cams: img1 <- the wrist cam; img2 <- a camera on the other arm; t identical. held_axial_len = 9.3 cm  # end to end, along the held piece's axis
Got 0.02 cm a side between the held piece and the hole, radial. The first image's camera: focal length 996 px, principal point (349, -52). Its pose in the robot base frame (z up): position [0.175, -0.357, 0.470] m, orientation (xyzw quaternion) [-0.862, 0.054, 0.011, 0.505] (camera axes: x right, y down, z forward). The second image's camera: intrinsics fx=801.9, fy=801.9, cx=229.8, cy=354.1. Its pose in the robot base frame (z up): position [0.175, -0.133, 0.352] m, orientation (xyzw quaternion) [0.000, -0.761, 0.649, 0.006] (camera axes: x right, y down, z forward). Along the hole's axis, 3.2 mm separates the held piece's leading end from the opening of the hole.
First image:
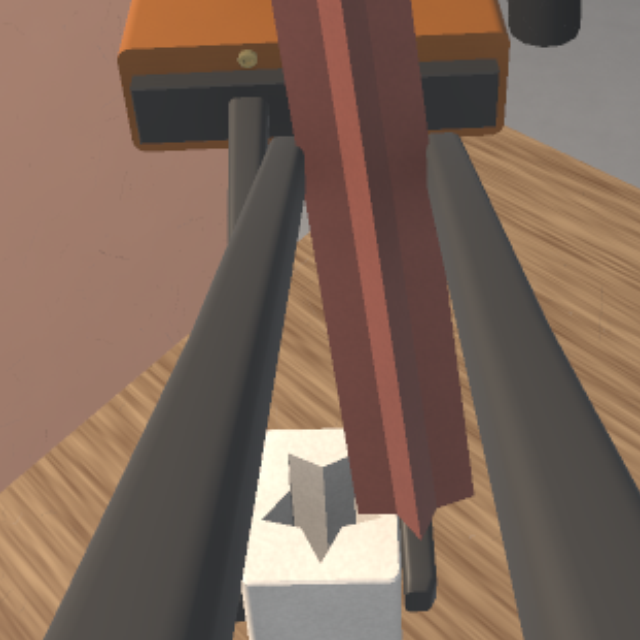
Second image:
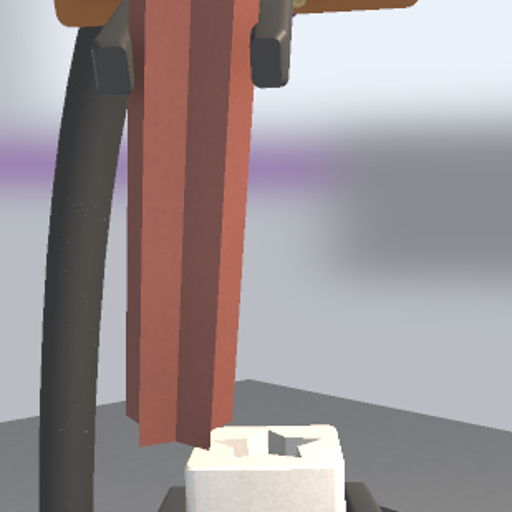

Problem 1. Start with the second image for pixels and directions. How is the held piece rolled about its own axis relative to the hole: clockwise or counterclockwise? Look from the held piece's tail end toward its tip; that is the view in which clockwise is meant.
counterclockwise

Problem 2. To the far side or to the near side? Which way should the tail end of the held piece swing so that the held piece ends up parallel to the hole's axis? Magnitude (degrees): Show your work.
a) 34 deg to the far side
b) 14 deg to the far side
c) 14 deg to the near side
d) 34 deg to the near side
If it were straight, the held piece would be seen about 76° from end-on
It's seen about 62° from end-on
Its tail end leans 76 - 62 = 14° to the near side, so its tip points to the far side
Final answer: b

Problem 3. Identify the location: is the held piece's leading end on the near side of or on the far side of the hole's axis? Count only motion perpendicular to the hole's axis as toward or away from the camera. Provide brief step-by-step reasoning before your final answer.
The second image: tip at (177, 426), hole at (265, 444)
The first image: tip at (414, 489), hole at (322, 499)
Let g be the gap along the axis, d the offset away from the second image's camera, and s the offset to the right in the second image
s ≈ -14.5 mm
In the second image it looks 3.4 mm out along the axis: 0.96 g + 0.27 d + 0.01 s = 3.4
In the first image it looks 0.1 mm out along the axis: 0.53 g - 0.85 d = 0.1
Solving: g = 3.2 mm, d = 1.9 mm
Final answer: far side

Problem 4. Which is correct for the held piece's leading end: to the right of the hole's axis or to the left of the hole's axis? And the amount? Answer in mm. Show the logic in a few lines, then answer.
Tip at (177, 426), hole at (265, 444)
Gap along the axis ≈ 3.2 mm
Pushed straight in, it lands at (178, 444)
Its miss has a component of 87.2 px left
Scale that way ≈ 6.01 px/mm
Offset = 87.2 / 6.01 = 14.5 mm
Final answer: left, 14.5 mm
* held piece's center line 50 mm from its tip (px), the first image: (372, 208)
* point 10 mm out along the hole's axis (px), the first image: (319, 460)
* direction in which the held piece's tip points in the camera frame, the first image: [0.14, 0.95, 0.27]
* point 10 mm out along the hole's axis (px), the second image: (263, 385)
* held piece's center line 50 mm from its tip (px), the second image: (188, 115)
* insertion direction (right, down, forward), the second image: [0.04, 0.99, 0.16]
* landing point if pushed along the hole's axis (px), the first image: (414, 501)

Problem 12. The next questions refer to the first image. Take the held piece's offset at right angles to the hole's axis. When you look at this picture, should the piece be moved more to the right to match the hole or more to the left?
left

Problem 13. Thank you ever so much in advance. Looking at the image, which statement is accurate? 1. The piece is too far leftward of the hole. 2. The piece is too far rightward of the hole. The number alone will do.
2

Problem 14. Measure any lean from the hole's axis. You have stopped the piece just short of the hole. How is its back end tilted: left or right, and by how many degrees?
Left, 6°

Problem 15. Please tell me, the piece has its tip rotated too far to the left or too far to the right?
Too far to the right.
